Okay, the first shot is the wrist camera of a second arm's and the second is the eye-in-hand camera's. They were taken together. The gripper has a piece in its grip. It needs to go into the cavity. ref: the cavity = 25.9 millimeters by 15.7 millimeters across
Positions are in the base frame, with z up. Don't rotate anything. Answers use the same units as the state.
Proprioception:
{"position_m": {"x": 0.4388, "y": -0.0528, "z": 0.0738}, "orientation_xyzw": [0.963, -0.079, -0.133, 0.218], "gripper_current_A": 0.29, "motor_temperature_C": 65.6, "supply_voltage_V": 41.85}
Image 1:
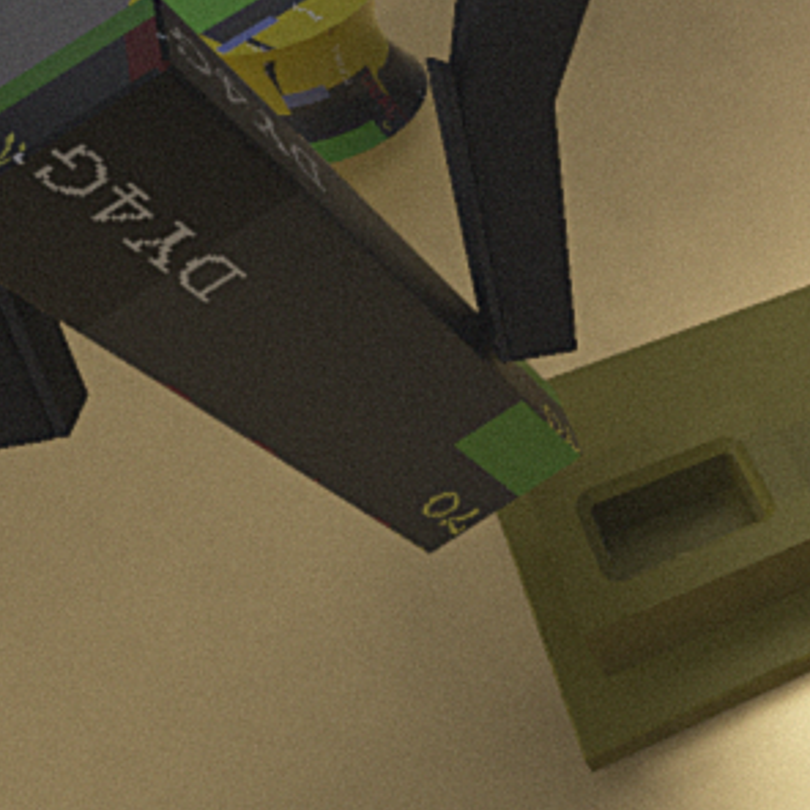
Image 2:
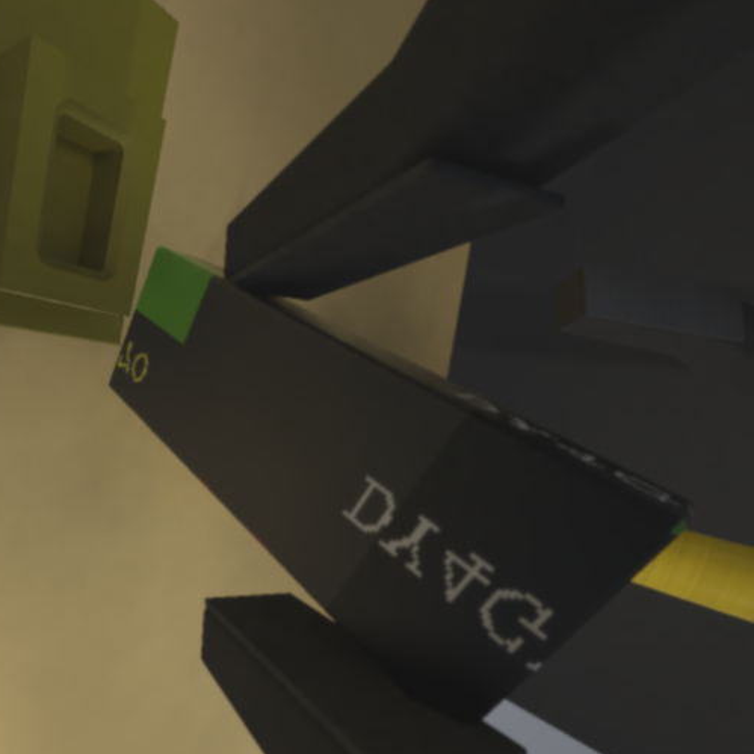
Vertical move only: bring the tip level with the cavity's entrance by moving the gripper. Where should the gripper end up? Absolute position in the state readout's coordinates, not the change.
{"x": 0.4388, "y": -0.0528, "z": 0.0472}
